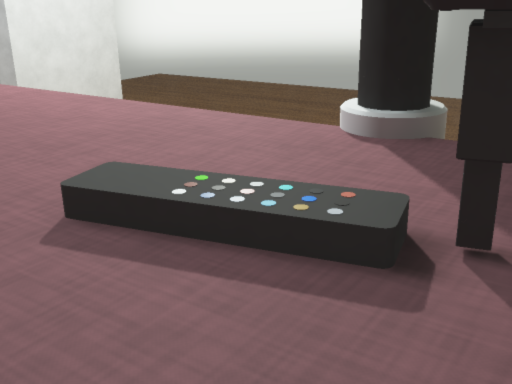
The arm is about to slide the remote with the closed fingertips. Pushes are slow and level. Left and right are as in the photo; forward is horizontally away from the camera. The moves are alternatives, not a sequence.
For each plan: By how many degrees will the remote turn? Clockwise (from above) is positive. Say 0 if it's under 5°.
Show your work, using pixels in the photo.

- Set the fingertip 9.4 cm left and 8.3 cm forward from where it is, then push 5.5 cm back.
Center of mass: (226, 206)
Path: (263, 186) to (265, 221)
Looking along the push, its line passes 2.0 cm left of the center of mass.
Pushing on the left turns it clockwise.
Answer: 19

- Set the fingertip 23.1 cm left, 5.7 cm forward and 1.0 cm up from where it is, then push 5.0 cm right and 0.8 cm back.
Center of mass: (226, 206)
Path: (10, 188) to (98, 191)
Looking along the push, its line passes 0.1 cm left of the center of mass.
That leaves almost no lever to turn it.
Answer: 0
